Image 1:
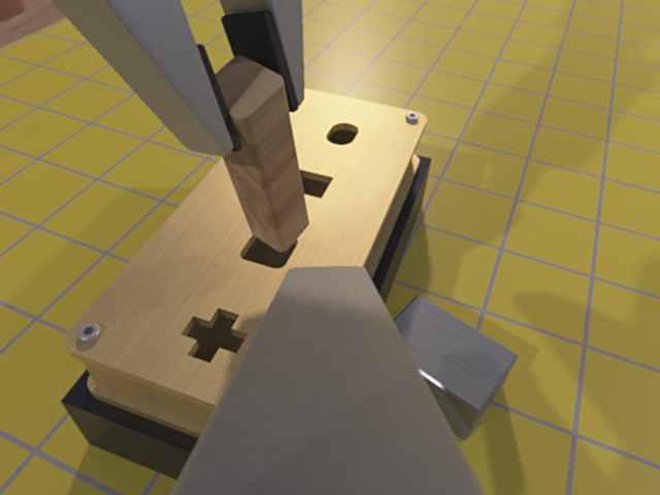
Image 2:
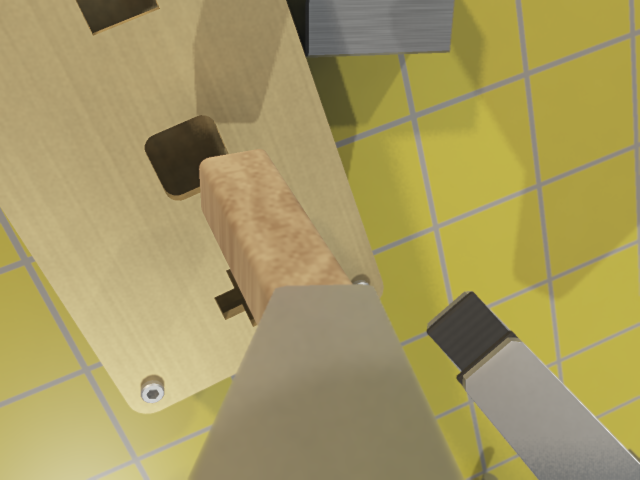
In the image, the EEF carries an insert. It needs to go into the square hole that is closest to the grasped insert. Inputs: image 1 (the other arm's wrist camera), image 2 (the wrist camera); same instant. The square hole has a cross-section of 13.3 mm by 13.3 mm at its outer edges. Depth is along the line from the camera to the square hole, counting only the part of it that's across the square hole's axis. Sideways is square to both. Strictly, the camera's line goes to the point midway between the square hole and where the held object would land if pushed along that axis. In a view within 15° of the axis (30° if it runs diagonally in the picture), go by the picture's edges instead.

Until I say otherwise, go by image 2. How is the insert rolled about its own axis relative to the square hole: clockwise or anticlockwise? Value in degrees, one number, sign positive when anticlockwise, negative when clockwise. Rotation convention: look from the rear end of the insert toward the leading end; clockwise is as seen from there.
-17
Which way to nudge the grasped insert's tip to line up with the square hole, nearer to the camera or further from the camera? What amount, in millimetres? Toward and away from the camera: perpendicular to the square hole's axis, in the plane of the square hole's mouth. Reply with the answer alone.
Nearer, 2.9 mm
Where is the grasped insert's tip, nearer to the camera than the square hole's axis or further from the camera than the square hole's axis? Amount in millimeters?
Further, 2.9 mm
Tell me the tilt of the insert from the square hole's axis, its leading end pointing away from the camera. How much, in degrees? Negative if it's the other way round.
-18
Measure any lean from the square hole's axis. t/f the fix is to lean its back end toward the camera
true
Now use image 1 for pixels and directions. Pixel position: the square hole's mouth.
(269, 247)
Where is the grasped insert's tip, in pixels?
(280, 227)
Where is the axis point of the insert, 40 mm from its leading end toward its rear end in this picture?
(250, 119)
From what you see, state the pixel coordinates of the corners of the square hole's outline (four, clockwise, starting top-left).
(258, 226), (300, 238), (281, 271), (236, 257)
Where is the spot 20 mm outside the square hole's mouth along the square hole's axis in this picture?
(265, 191)
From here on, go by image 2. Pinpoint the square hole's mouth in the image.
(190, 158)
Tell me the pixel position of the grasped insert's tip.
(233, 180)
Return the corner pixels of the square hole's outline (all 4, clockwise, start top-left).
(139, 140), (209, 110), (238, 175), (171, 205)
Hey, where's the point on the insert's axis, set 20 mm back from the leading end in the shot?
(276, 256)
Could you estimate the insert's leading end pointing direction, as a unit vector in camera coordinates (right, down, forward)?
[-0.41, -0.62, 0.67]
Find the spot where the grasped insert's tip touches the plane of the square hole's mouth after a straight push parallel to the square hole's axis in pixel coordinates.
(220, 160)
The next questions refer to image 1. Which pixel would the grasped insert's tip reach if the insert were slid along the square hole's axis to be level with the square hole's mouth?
(281, 258)
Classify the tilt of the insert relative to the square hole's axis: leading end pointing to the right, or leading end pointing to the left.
Right
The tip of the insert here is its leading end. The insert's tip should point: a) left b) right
a
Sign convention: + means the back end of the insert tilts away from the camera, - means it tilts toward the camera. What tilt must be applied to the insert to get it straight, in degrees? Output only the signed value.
+16
